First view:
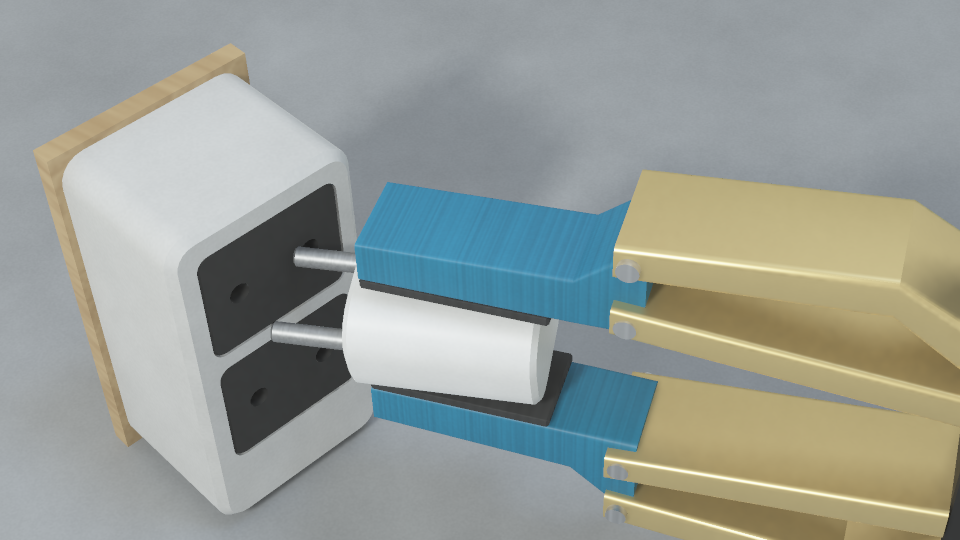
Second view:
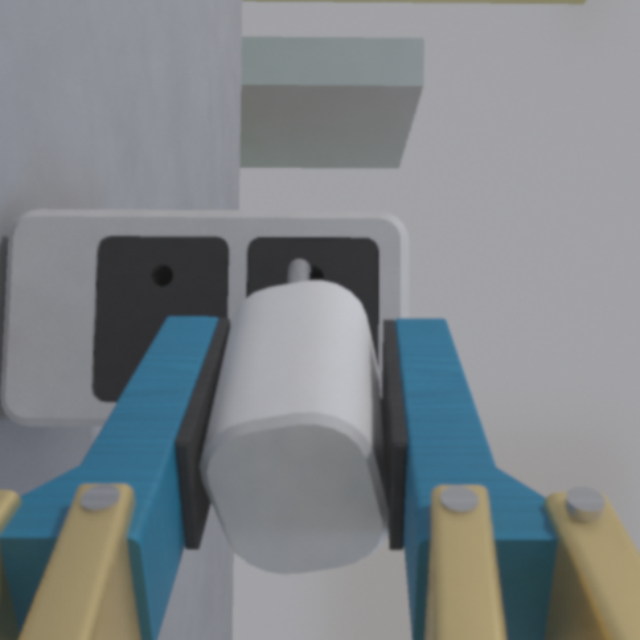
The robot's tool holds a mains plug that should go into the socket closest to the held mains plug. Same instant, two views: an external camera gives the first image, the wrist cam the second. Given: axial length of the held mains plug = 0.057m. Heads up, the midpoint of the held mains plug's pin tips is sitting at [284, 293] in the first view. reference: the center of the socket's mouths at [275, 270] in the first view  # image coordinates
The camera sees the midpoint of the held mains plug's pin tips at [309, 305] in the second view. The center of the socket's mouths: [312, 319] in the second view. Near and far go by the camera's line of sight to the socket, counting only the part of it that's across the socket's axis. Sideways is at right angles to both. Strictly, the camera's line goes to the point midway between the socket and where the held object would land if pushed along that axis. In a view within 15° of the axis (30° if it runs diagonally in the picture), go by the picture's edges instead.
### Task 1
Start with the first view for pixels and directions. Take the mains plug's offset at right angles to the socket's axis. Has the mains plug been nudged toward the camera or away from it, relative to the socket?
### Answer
Toward it
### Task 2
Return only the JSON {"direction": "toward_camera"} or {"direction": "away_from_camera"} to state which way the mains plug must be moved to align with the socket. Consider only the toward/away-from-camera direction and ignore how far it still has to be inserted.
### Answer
{"direction": "away_from_camera"}
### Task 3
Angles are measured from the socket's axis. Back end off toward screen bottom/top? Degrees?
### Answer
Toward screen top, 31°
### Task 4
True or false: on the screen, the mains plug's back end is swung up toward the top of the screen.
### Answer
True
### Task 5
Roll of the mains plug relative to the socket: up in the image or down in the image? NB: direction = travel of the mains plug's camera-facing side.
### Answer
Down
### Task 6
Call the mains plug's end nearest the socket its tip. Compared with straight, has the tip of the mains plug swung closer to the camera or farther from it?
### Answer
closer
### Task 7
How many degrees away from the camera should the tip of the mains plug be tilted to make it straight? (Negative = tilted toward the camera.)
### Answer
17°
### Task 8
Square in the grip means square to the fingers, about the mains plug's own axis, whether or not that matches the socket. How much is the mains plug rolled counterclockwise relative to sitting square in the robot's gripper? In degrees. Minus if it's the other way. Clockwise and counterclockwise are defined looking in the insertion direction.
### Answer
12
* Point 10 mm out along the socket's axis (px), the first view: [304, 294]
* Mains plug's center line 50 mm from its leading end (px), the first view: [516, 320]
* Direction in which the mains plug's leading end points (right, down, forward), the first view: [-0.98, -0.11, 0.18]
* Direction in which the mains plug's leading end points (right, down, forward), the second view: [-0.02, -0.49, 0.87]
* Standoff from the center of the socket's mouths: 6 mm
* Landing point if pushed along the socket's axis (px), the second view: [311, 307]
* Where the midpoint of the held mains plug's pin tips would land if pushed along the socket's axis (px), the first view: [265, 277]
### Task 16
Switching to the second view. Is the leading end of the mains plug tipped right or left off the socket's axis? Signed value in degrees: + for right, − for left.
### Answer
-1
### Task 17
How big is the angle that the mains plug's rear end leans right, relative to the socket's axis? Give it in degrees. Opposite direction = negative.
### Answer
1
